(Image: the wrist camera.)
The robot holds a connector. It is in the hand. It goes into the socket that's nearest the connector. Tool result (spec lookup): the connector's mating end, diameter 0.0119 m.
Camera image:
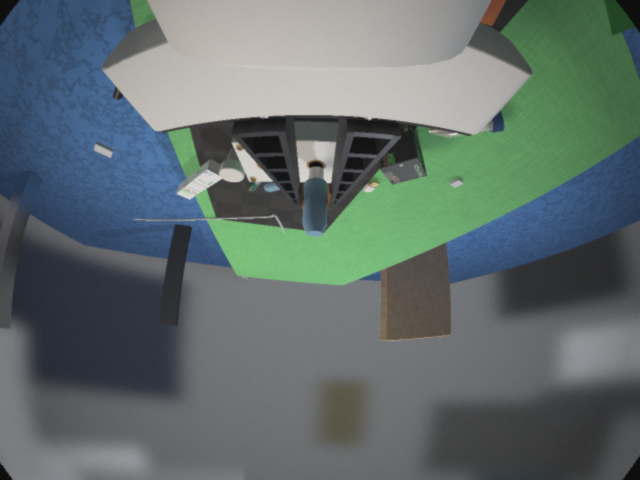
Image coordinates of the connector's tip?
[316, 169]

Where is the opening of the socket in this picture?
[316, 165]

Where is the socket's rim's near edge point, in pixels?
[316, 161]

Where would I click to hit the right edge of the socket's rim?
[323, 166]

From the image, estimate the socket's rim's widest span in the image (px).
15 px

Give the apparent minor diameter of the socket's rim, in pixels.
9 px

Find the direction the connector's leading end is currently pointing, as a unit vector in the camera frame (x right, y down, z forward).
[0.02, -0.95, 0.30]

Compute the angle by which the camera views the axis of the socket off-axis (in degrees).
54 deg

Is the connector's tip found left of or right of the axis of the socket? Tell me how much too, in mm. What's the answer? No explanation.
Right, 0.6 mm

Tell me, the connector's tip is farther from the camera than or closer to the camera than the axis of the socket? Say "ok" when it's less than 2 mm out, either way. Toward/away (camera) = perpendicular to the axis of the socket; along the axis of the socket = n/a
ok

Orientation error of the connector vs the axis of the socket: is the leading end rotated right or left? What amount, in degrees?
Left, 1 deg
